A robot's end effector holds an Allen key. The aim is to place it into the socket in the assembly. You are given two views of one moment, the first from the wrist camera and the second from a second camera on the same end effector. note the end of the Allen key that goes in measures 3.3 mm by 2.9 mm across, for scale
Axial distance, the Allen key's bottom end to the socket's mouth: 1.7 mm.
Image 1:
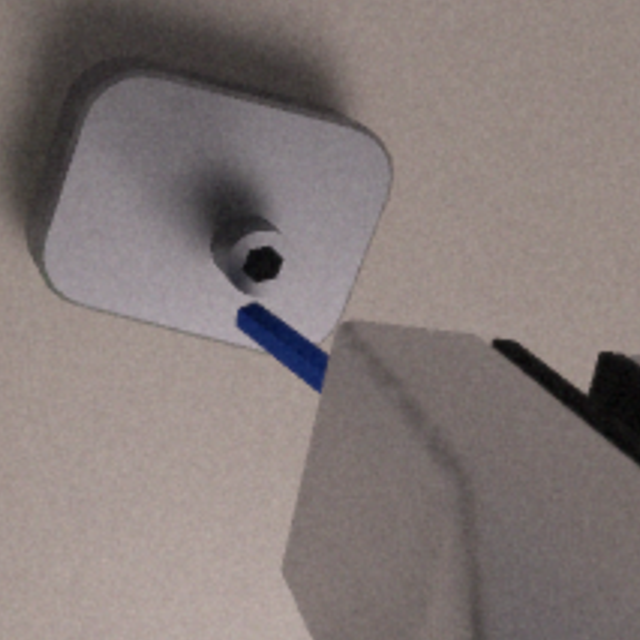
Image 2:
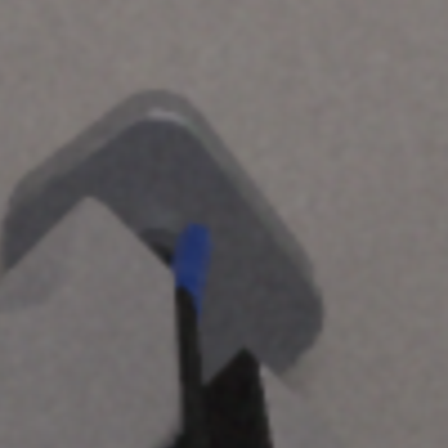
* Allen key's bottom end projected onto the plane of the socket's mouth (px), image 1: (245, 310)
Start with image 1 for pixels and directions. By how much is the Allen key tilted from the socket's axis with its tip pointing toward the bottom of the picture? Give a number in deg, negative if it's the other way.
+2
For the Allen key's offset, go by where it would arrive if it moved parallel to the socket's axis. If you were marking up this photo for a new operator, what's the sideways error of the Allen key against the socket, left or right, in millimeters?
Left, 1.2 mm
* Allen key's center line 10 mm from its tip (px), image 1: (304, 358)
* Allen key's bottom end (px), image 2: (195, 239)
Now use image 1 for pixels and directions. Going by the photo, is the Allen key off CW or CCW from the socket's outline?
It's off 8° CCW.
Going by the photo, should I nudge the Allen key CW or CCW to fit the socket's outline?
Nudge it 8° CW.
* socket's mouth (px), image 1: (263, 264)
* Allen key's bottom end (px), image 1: (251, 317)
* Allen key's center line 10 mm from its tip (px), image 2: (187, 278)
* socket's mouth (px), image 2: (156, 260)
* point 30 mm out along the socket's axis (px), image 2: (160, 422)
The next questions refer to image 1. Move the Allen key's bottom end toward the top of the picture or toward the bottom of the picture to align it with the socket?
up
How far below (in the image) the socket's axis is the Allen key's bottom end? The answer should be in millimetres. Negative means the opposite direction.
+4.5
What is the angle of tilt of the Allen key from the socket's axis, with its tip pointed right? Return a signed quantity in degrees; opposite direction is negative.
-7
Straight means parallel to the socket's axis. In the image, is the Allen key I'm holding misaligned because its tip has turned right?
No
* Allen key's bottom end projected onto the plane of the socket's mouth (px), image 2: (195, 231)
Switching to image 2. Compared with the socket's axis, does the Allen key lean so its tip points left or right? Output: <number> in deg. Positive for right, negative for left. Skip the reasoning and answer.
+6
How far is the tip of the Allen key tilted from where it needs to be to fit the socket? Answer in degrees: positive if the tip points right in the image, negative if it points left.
+6°
